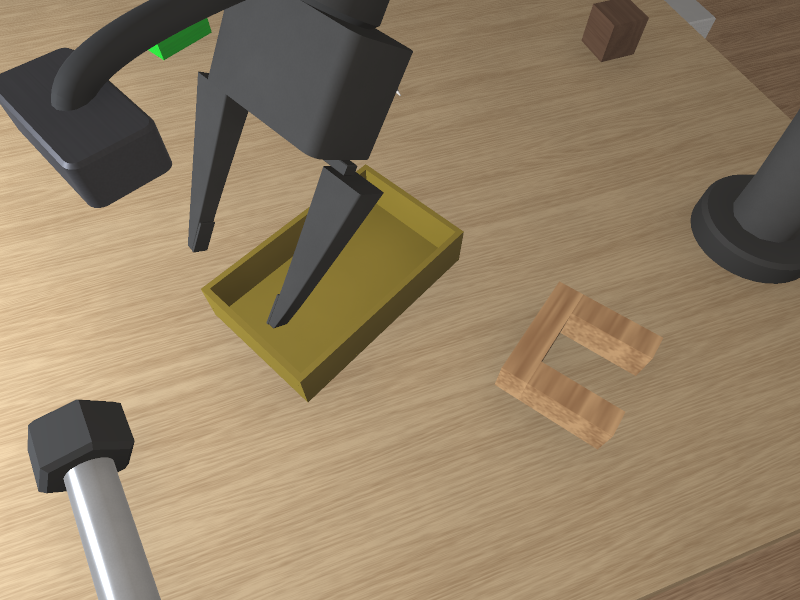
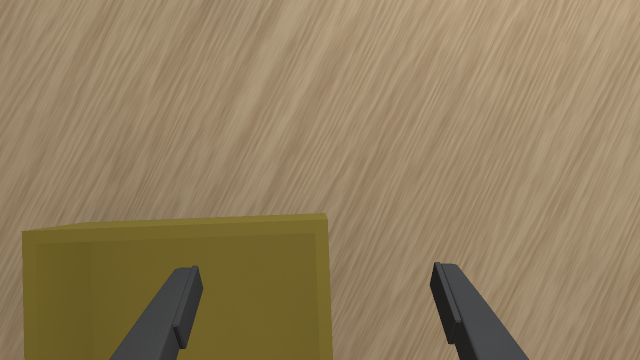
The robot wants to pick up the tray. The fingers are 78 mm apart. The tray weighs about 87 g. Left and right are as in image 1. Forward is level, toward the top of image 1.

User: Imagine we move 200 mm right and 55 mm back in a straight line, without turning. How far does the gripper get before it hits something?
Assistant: About 37 mm
